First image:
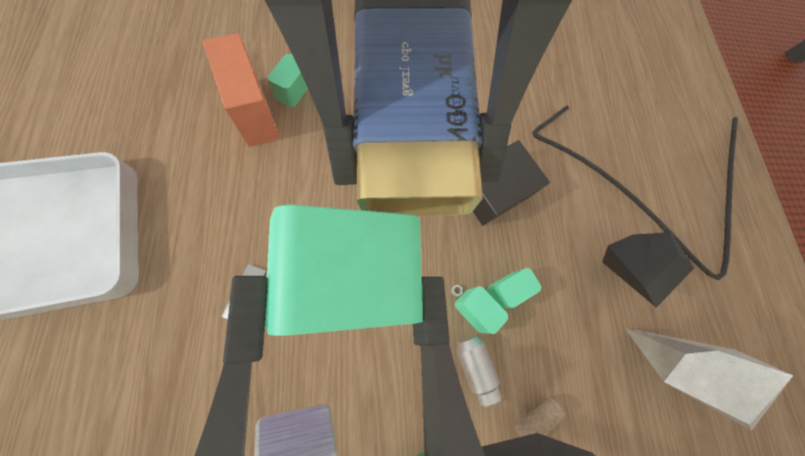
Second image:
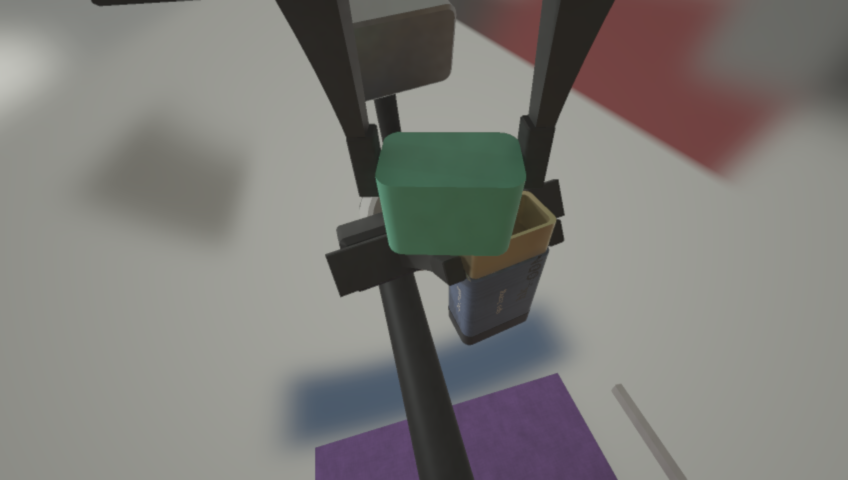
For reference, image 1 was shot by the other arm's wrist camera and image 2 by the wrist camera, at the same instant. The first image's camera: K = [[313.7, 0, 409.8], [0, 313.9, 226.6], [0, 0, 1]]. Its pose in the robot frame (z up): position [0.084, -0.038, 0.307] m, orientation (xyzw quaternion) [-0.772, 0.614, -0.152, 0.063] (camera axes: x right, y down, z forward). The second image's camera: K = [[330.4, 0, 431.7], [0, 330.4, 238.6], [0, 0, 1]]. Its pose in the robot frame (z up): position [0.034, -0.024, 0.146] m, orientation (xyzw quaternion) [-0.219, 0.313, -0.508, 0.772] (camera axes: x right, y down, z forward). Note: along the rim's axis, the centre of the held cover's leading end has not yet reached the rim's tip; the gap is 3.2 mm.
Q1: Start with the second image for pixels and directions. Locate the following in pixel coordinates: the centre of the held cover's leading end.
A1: [448, 227]

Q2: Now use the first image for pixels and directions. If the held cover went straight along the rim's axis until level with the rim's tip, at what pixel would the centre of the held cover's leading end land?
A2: [346, 207]

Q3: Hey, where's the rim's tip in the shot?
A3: [418, 207]

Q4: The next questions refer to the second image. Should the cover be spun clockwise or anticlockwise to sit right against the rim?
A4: anticlockwise

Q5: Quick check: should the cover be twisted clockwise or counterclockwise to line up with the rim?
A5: counterclockwise

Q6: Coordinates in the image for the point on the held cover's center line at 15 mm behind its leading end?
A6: [449, 192]

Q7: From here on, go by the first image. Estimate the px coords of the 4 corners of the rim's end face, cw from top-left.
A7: [355, 198], [485, 195], [469, 214], [364, 217]

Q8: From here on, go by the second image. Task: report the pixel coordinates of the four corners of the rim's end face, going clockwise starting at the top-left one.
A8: [448, 215], [527, 189], [559, 221], [473, 252]

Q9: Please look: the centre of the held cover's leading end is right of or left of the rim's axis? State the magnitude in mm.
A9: 17.8 mm left

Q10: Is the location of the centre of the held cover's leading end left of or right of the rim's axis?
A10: left

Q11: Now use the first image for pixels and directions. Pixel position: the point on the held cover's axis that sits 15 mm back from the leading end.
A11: [345, 273]

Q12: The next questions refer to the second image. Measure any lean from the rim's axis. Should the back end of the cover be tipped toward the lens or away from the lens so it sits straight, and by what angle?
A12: Away from the lens, 3°

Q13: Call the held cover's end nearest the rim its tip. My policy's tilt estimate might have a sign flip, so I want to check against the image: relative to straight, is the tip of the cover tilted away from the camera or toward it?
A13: The tip is tilted away from the camera.

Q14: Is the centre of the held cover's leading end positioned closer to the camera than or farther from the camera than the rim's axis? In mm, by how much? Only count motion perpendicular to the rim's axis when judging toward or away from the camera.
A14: 9.3 mm closer

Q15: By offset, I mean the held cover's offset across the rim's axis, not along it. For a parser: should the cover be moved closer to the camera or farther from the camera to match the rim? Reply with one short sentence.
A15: It should be moved farther from the camera.

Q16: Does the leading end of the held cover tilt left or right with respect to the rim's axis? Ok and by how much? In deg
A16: 1° left

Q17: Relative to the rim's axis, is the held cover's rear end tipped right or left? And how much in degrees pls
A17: 1° right

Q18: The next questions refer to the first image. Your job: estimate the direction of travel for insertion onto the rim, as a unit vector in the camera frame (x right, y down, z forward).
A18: [-0.03, -0.97, 0.22]

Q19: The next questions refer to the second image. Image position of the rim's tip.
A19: [503, 218]

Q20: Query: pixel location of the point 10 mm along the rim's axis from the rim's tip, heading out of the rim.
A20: [506, 195]

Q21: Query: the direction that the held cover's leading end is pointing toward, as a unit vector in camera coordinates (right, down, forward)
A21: [0.02, 0.63, 0.77]

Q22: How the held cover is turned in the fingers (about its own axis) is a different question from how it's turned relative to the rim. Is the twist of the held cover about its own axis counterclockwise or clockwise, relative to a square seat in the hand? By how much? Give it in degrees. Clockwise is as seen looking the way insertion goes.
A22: 4° clockwise

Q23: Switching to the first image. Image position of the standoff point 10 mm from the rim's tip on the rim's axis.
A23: [420, 242]

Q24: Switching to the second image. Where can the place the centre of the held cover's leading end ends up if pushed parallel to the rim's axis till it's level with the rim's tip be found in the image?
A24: [448, 233]

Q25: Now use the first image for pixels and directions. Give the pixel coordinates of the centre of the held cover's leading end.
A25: [346, 218]

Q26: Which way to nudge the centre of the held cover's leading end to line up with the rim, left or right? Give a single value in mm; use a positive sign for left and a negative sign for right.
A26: -20.1

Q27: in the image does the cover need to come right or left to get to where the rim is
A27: right

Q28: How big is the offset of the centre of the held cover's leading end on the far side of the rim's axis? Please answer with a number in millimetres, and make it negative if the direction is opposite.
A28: -0.2
